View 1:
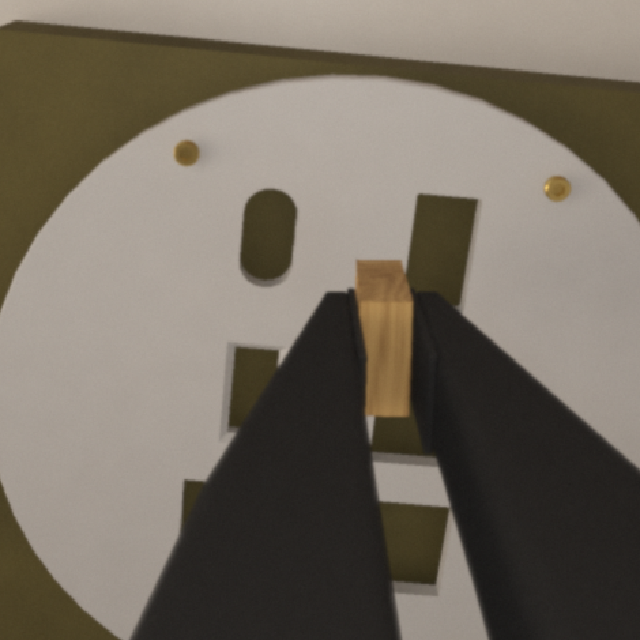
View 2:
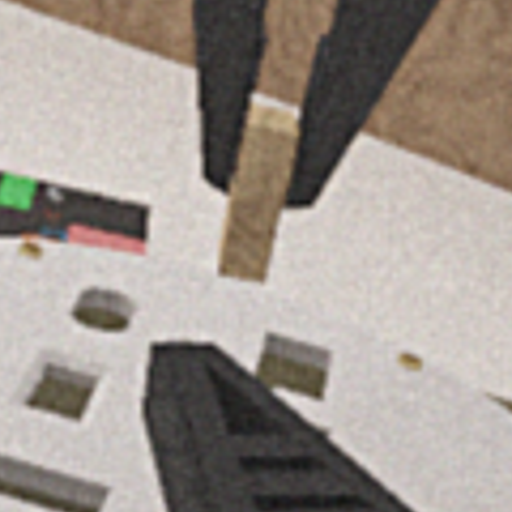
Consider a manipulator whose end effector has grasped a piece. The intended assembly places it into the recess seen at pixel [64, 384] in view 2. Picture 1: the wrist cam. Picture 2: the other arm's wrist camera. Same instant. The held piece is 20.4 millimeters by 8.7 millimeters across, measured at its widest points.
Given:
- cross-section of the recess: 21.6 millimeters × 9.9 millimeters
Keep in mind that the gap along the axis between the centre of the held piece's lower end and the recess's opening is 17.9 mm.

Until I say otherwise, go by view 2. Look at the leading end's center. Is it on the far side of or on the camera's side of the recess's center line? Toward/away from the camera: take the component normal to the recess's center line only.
far side
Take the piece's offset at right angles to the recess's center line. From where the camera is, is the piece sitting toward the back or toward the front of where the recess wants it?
back
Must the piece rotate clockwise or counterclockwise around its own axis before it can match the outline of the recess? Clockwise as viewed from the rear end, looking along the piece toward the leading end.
clockwise
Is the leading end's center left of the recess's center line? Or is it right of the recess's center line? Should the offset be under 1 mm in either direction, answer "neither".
right
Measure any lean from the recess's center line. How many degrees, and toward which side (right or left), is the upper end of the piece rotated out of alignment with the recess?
3° to the left
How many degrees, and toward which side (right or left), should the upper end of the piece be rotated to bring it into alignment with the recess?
3° to the right
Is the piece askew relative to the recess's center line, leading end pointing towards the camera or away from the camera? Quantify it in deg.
towards, 5°
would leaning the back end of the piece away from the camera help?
no
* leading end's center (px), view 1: x=377, y=310
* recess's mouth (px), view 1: x=252, y=395
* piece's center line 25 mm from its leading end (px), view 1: x=384, y=355
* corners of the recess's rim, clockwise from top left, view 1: x=234, y=349, x=279, y=353, x=270, y=439, x=227, y=436
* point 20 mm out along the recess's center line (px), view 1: x=249, y=442
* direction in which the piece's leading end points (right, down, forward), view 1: [0.05, -0.24, 0.97]
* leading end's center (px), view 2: x=240, y=265
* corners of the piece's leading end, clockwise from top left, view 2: x=217, y=246, x=263, y=255, x=265, y=286, x=216, y=276
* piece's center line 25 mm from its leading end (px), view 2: x=269, y=129
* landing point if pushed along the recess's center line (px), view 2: x=215, y=356
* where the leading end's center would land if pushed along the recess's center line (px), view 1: x=369, y=277
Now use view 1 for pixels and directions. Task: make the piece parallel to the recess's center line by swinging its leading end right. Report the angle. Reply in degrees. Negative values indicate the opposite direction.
-2
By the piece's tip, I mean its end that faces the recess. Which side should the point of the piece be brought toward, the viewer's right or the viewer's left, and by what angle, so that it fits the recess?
The viewer's left, 2°
